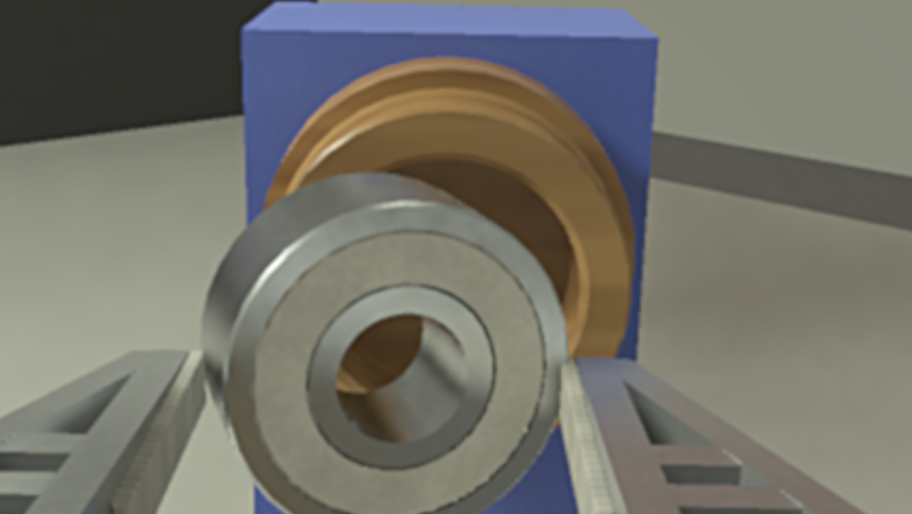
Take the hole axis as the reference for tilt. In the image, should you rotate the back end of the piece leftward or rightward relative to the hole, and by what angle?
Leftward, 17°
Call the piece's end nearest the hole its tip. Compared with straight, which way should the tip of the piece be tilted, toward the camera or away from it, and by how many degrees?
Toward the camera, 3°
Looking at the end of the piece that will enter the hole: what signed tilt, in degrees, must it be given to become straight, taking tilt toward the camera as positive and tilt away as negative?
3°
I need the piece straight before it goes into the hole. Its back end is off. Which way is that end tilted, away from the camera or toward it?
Toward the camera.
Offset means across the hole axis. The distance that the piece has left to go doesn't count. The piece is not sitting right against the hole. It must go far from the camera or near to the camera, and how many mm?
Far from the camera, by 5 mm.
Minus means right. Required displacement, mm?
-7 mm
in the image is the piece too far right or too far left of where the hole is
too far left
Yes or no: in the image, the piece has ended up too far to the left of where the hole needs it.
Yes
